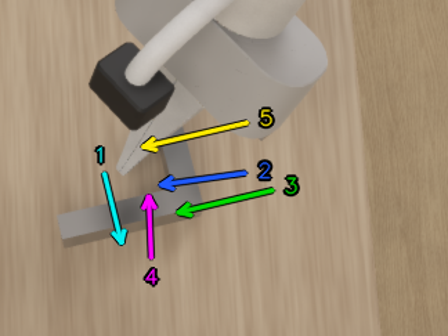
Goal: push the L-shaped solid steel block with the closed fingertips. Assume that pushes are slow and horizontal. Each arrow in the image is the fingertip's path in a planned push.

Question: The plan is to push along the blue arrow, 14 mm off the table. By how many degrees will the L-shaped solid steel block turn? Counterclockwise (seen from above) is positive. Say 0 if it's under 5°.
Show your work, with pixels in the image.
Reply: The push goes from [244, 173] to [161, 184].
In the image, it goes mostly left.
The center of mass is at [147, 186].
The push's line passes through the center of mass.
Pushing left, through the center of mass, slides it with almost no turn.
Answer: 0
